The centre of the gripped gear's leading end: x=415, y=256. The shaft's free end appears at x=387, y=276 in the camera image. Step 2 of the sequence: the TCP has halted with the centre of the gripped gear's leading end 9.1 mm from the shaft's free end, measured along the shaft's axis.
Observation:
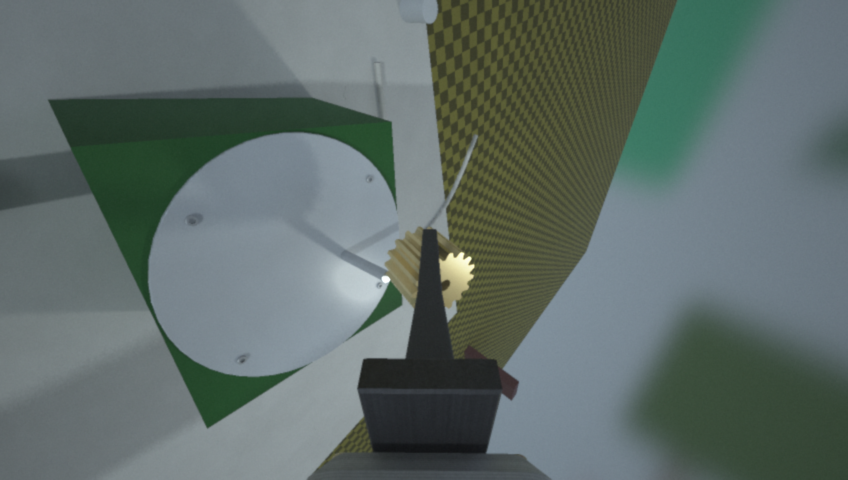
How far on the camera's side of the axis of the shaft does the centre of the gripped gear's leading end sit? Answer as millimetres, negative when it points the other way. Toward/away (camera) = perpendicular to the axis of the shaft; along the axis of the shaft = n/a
-2

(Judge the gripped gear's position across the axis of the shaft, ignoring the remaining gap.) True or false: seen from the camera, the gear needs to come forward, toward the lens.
True

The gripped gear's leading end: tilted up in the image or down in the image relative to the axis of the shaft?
Up

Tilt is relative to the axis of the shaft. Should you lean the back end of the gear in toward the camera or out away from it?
away

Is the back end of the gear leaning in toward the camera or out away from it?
toward

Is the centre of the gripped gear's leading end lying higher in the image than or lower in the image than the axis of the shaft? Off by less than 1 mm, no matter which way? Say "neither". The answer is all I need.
Higher

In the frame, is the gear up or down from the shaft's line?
It's up from the line in the frame.
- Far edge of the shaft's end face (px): x=390, y=278
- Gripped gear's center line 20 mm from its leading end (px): x=439, y=280
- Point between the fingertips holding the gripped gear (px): x=429, y=265
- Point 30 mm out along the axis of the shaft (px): x=434, y=300
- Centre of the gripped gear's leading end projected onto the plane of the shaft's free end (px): x=401, y=251
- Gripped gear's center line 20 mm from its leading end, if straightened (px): x=448, y=270
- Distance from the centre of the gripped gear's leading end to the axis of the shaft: 14 mm
